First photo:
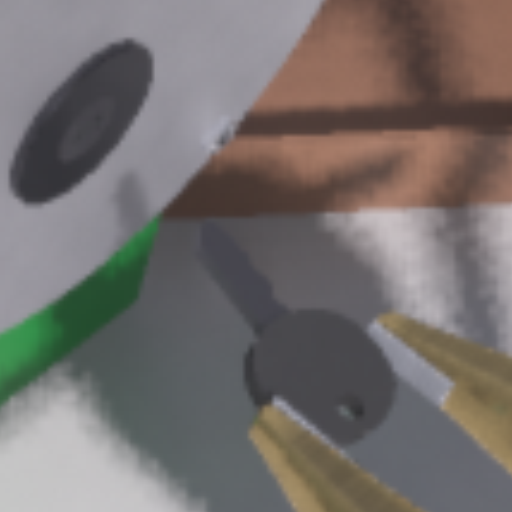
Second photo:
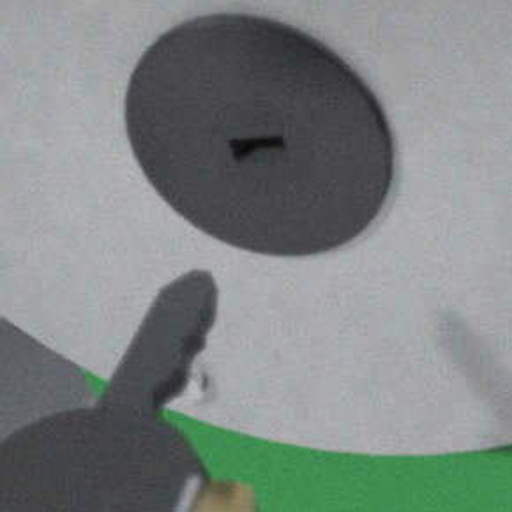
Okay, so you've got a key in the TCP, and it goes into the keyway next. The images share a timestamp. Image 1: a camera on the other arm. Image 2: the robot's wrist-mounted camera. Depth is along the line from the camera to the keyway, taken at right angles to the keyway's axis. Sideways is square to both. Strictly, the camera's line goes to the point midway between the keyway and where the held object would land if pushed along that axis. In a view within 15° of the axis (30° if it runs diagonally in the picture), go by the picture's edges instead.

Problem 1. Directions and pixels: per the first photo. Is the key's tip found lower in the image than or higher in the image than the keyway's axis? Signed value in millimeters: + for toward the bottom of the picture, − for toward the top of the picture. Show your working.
Tip at [202, 226], keyway at [86, 128]
Gap along the axis ≈ 23.9 mm
Pushed straight in, it lands at [86, 133]
Its miss has a component of 4.6 px toward the bottom of the picture
Scale that way ≈ 6.67 px/mm
Offset = 4.6 / 6.67 = 0.7 mm
Answer: 0.7
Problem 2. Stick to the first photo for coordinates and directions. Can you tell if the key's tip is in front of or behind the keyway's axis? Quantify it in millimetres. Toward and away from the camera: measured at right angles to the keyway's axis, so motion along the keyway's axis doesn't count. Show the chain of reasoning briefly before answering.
The first photo: tip at [202, 226], keyway at [86, 128]
The second photo: tip at [206, 279], keyway at [259, 149]
Let g be the gap along the axis, d the offset away from the first photo's camera, and s the offset downward in the first photo
s ≈ 0.7 mm
In the first photo it looks 22.6 mm out along the axis: 0.93 g + 0.38 d = 22.6
In the second photo it looks 0.8 mm across the axis (right is positive): 0.96 d - 0.27 s = 0.8
Solving: g = 23.9 mm, d = 1.0 mm
Answer: 1.0 mm behind
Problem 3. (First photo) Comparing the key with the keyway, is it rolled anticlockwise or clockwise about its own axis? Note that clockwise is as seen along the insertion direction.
Clockwise
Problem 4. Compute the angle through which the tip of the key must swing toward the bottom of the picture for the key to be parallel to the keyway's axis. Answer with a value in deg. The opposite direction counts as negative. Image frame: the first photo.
13
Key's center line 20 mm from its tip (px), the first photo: [283, 331]
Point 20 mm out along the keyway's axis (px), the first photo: [183, 205]
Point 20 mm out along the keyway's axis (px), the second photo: [211, 247]
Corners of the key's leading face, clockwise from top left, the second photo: [192, 269], [210, 270], [218, 290], [201, 288]
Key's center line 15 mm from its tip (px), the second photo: [145, 393]
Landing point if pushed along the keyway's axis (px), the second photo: [263, 159]
